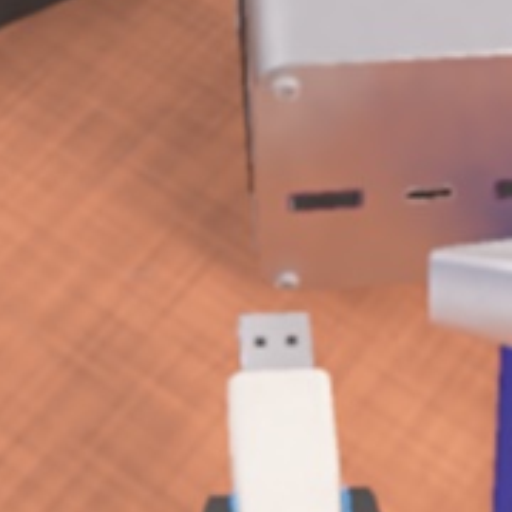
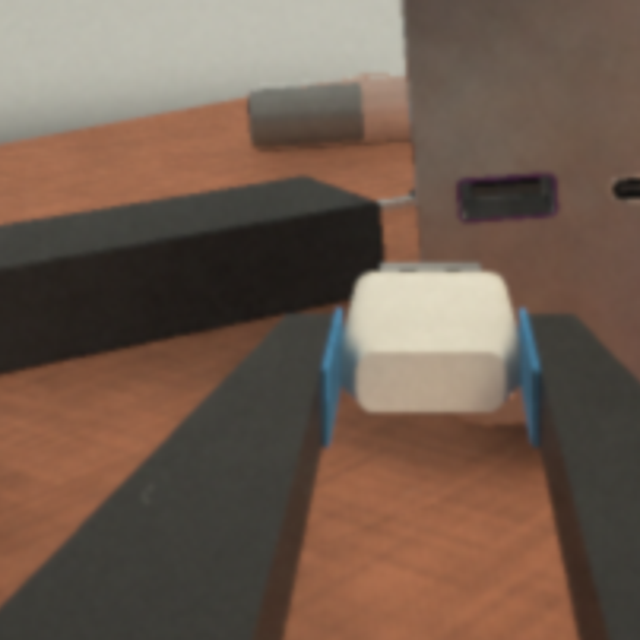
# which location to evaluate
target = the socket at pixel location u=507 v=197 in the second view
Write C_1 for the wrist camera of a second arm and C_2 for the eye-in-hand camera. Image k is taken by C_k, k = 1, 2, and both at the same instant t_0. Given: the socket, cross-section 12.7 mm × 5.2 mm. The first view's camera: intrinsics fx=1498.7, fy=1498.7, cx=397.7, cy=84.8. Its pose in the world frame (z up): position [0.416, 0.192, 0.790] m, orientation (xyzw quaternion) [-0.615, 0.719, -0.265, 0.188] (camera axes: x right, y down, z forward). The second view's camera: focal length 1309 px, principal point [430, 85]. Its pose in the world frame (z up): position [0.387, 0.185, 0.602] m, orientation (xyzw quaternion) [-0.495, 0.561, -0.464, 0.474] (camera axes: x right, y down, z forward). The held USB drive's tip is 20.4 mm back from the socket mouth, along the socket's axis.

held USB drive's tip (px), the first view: [272, 319]
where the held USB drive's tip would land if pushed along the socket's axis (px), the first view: [265, 220]
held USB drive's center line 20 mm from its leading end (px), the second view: [430, 319]
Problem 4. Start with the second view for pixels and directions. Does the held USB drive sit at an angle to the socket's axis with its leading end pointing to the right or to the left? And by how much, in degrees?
0.1° left
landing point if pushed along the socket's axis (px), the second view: [430, 240]
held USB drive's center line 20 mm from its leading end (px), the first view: [281, 423]
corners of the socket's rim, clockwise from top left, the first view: [290, 194], [361, 190], [360, 206], [290, 210]
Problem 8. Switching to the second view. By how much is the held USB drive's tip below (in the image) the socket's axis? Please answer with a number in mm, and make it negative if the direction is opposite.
6
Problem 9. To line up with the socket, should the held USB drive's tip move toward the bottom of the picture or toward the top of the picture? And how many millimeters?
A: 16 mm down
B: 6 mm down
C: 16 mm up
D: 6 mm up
D
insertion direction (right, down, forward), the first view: [-0.11, -0.79, 0.60]
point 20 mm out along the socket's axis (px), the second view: [516, 231]
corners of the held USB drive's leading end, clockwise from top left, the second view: [381, 261], [480, 261], [479, 298], [381, 298]
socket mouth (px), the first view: [326, 200]
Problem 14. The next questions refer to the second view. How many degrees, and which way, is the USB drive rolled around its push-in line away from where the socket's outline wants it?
4.1° clockwise.
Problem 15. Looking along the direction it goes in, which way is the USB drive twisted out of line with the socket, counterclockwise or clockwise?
It's twisted 4.1° clockwise out of line.
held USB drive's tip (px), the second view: [430, 280]
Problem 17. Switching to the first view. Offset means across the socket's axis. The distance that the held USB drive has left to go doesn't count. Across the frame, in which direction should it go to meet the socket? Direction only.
right
